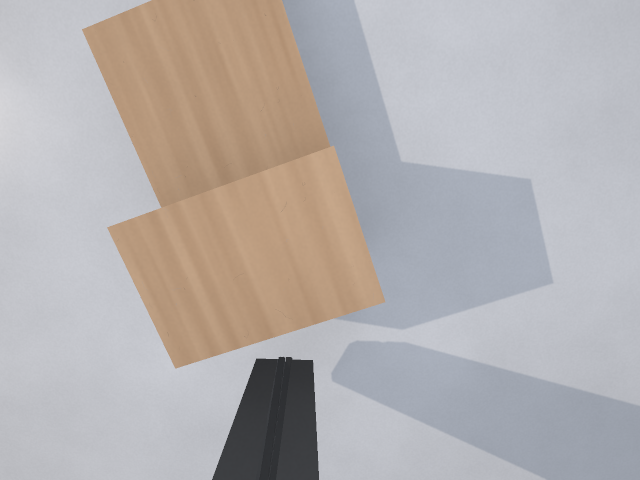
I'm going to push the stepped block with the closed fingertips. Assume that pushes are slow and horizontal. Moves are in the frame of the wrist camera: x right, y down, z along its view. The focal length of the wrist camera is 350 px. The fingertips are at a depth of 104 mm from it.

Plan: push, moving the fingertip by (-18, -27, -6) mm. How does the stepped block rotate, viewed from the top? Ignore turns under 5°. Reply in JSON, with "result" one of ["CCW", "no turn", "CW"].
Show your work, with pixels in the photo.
The push goes from (286, 374) to (221, 286).
In the photo, it goes mostly up.
The center of mass is at (248, 193).
The push's line passes left of the center of mass.
Pushing up, left of the center of mass, turns it clockwise.
Answer: {"result": "CW"}
